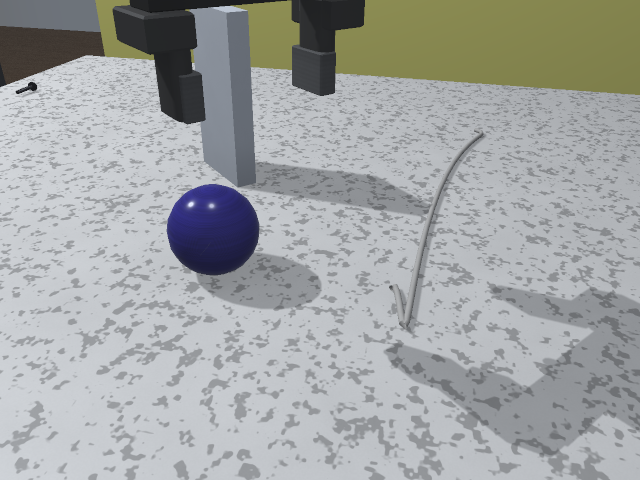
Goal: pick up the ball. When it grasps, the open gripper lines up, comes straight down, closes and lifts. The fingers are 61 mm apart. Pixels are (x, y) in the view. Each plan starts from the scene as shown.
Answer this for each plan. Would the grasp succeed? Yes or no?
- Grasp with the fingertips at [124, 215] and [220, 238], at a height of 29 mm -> No
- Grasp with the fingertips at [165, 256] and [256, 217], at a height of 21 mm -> Yes
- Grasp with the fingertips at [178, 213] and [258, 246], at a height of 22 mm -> Yes
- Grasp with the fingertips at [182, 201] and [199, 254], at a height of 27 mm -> Yes
